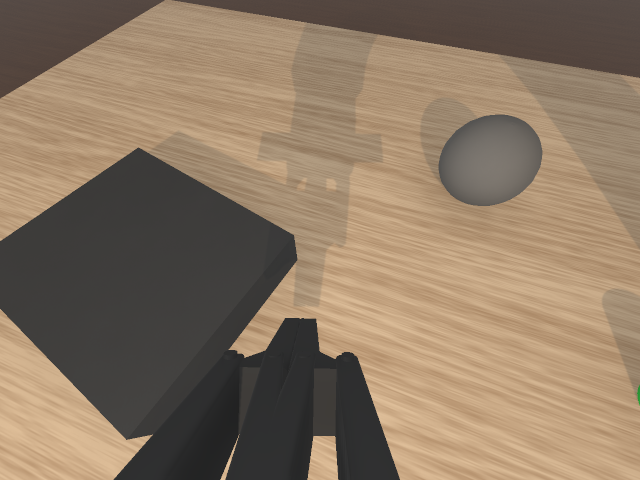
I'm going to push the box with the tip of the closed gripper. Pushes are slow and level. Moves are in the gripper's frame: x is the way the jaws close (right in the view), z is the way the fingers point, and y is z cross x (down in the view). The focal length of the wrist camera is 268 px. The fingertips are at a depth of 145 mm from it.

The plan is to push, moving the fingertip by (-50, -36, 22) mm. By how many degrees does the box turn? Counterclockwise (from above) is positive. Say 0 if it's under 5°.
10

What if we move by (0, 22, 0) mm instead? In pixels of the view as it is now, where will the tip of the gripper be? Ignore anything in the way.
(299, 379)

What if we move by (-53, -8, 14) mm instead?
(213, 315)

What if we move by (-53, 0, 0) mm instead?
(201, 337)
